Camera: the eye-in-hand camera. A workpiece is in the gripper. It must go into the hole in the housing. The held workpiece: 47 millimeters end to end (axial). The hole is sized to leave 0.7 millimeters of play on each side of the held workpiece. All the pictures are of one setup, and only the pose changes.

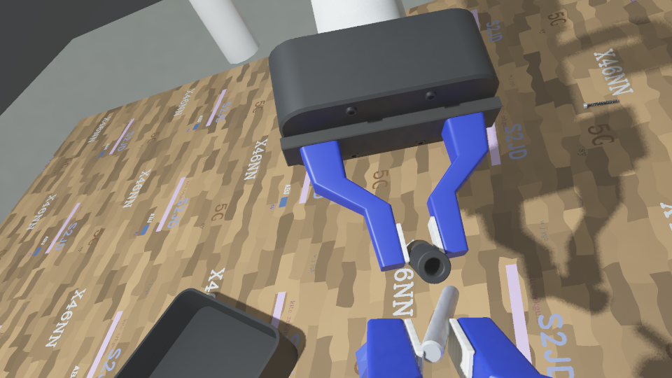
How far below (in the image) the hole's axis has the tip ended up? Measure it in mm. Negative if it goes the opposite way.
4

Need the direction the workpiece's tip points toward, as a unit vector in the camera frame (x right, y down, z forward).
[0.32, -0.09, 0.94]

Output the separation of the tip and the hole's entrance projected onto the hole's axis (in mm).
21 mm

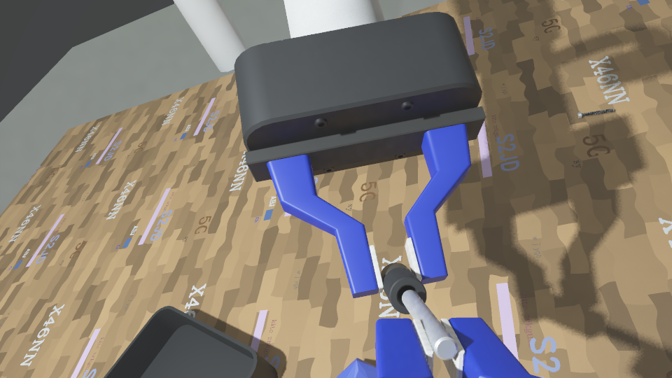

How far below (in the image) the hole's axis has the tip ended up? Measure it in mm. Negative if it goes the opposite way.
0

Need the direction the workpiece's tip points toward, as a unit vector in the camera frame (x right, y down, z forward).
[-0.02, -0.02, 1.00]

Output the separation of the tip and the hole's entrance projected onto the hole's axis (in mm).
3 mm

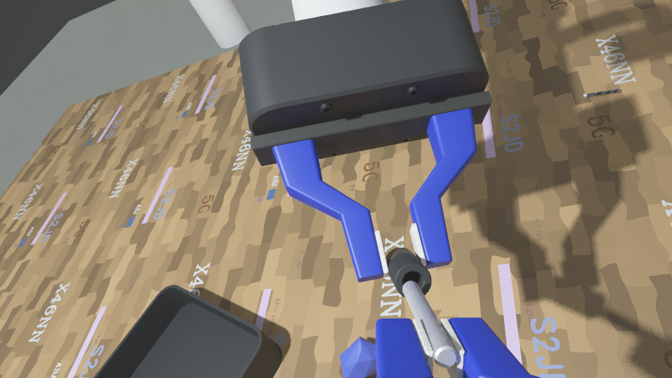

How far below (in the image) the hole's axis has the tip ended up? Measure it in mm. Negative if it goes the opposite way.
1

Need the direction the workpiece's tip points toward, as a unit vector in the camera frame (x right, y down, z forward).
[-0.02, -0.13, 0.99]

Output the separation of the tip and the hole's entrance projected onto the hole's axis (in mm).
5 mm

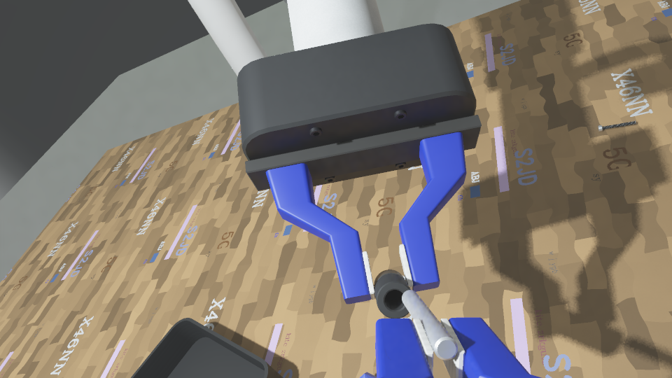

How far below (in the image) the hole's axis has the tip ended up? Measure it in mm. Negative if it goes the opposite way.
-2

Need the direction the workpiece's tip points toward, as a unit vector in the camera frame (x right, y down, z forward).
[-0.02, -0.02, 1.00]

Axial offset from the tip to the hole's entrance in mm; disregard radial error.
Hard to tell when looking along the axis: probably 0 to 17 mm. A look from the side would settle it.
